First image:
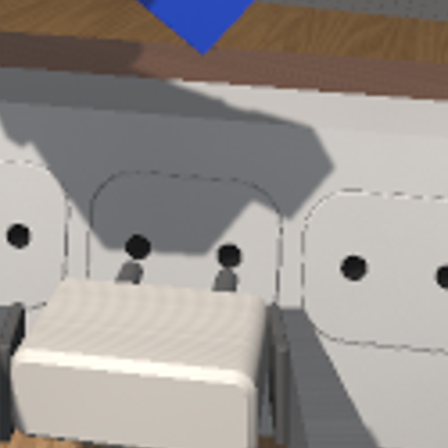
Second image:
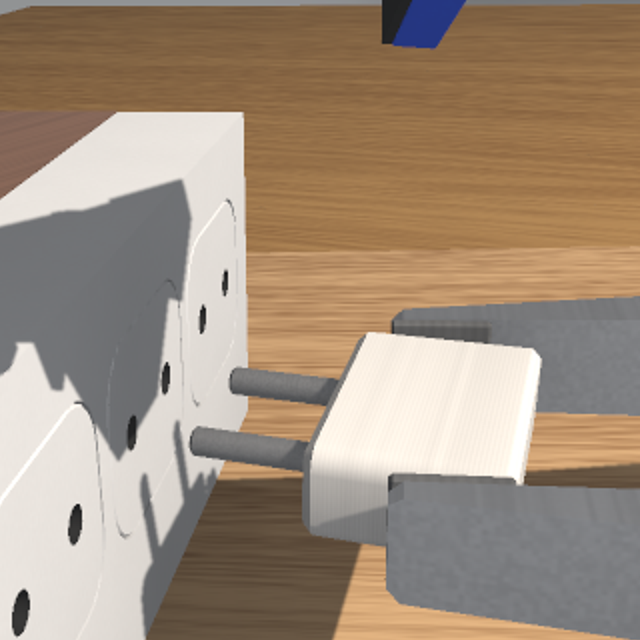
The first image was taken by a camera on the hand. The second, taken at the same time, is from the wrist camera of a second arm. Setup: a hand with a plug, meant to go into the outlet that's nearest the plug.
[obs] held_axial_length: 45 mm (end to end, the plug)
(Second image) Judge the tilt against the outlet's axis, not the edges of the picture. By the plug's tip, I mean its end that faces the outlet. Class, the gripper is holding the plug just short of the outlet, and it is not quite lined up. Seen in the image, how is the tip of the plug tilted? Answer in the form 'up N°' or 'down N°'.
up 3°
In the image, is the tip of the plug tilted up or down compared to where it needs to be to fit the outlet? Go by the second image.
up
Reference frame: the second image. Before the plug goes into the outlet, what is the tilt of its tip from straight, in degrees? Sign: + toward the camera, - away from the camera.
-4°
